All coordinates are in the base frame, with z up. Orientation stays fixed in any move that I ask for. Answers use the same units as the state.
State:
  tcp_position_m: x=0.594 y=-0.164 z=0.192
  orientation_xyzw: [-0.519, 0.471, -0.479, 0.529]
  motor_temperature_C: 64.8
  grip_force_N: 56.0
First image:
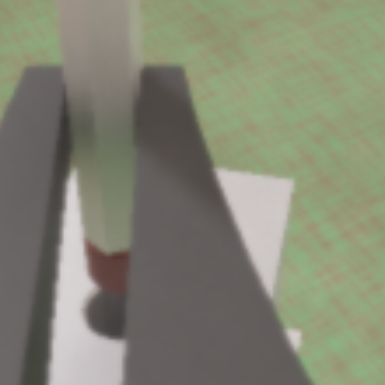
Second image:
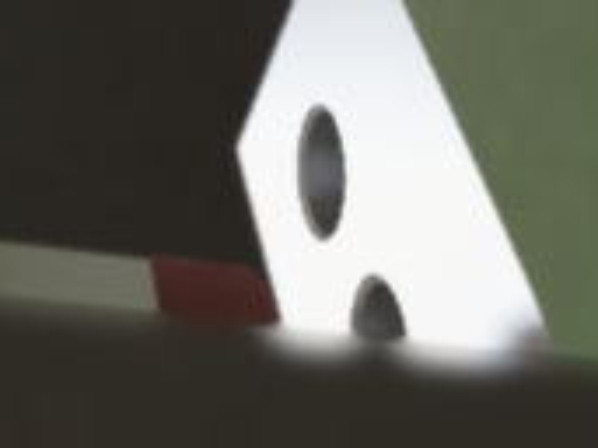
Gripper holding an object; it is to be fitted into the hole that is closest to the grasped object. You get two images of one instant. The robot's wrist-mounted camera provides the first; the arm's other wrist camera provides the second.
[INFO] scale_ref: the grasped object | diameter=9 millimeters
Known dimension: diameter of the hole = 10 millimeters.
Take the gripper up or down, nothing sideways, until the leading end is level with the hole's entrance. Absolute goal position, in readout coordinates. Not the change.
x=0.594 y=-0.164 z=0.183
